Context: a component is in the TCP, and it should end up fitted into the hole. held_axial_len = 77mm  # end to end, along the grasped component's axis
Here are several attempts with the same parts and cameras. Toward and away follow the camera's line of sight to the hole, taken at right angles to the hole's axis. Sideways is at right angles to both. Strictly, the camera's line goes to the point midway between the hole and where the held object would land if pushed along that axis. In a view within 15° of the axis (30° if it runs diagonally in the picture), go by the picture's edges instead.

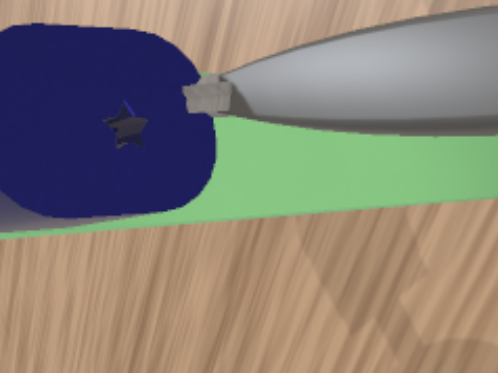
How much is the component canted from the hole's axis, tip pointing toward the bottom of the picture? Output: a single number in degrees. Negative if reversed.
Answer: -6
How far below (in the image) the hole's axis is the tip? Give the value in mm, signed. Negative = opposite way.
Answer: -0.9
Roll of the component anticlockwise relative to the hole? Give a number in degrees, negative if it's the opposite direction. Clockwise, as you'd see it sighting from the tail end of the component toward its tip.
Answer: -10
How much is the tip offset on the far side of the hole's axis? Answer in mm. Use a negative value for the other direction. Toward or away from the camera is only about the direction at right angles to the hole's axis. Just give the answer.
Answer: +3.6

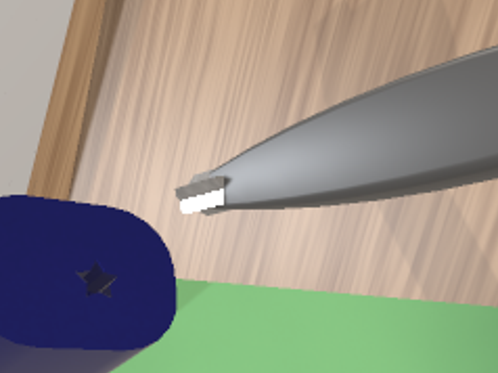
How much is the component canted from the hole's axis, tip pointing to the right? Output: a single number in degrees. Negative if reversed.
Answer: -4
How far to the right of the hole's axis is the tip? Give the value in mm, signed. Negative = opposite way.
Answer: -1.8
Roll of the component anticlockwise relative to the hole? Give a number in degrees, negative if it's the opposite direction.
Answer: +3
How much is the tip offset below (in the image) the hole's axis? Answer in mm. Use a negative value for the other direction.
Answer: +1.6
